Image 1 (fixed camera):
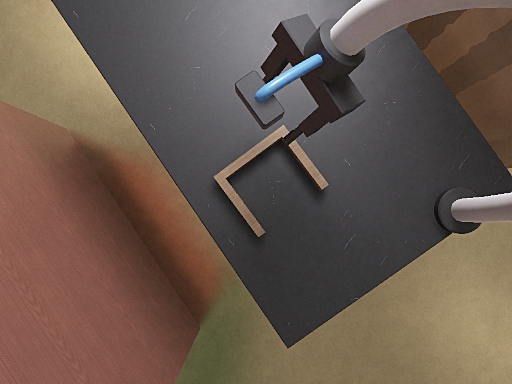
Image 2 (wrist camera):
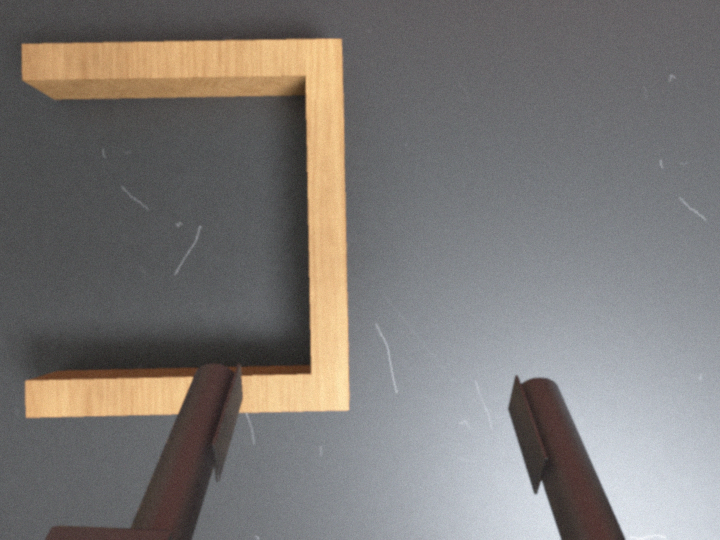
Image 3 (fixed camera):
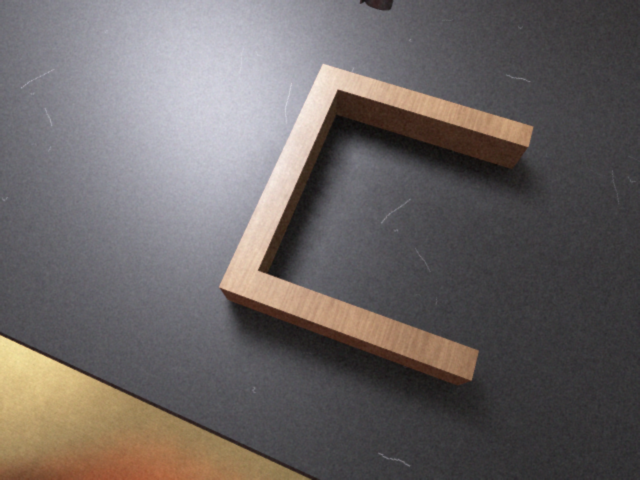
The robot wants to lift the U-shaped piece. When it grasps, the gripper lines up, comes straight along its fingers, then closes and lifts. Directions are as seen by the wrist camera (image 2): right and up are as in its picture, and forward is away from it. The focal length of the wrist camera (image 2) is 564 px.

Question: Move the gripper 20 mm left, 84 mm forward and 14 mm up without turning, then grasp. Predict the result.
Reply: It's held firmly, and lifts cleanly.

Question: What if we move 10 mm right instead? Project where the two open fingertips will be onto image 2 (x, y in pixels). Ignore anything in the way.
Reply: [274, 380] and [543, 392]

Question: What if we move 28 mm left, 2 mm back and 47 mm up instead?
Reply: [145, 222] and [419, 234]

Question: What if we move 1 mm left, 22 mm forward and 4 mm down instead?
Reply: [252, 381] and [490, 391]

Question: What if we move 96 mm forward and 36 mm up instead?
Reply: [284, 262] and [456, 269]
